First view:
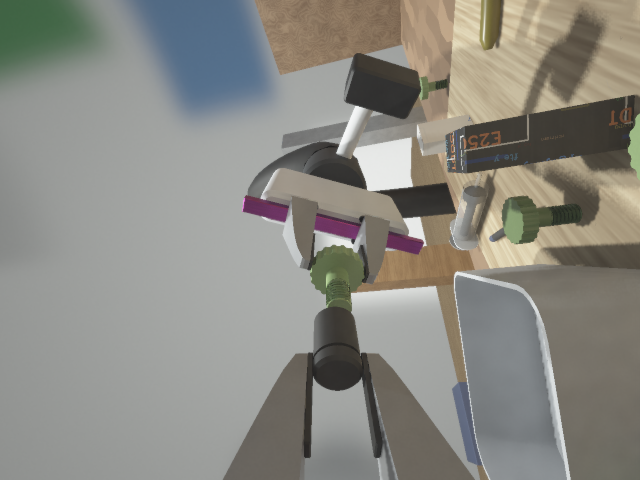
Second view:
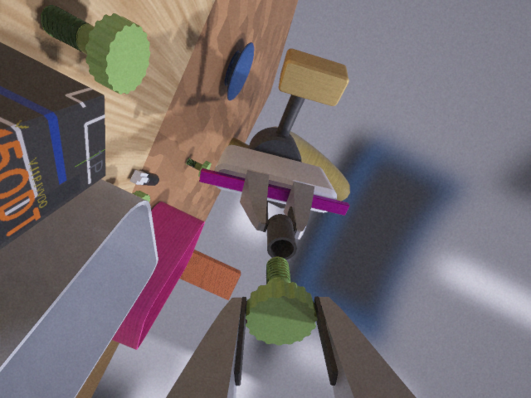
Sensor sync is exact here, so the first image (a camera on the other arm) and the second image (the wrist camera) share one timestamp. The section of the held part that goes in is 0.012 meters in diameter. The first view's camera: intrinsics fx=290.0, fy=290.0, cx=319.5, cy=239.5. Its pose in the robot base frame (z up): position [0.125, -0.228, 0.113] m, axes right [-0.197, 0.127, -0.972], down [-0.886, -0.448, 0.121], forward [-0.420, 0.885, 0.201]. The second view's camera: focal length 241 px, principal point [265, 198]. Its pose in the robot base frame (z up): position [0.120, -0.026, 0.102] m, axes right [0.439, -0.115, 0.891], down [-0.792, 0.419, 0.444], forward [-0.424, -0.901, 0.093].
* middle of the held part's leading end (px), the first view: [339, 309]
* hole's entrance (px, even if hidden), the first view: [334, 323]
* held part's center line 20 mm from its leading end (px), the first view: [337, 282]
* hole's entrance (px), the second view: [281, 249]
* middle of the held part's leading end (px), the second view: [277, 265]
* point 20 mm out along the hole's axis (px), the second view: [284, 275]
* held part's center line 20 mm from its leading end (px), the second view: [279, 295]
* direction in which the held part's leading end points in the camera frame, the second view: [0.00, -0.43, 0.90]
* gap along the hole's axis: 11.3 mm
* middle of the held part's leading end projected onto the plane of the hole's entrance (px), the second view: [276, 250]
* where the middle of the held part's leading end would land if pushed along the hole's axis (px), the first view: [341, 326]
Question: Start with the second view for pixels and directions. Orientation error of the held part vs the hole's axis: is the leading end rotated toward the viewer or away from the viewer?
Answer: away
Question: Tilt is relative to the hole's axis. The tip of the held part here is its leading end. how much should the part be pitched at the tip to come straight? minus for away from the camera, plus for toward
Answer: +3°
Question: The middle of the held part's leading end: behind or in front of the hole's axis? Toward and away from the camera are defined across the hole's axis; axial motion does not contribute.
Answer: behind
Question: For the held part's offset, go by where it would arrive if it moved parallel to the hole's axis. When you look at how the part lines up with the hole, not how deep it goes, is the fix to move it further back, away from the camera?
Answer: No
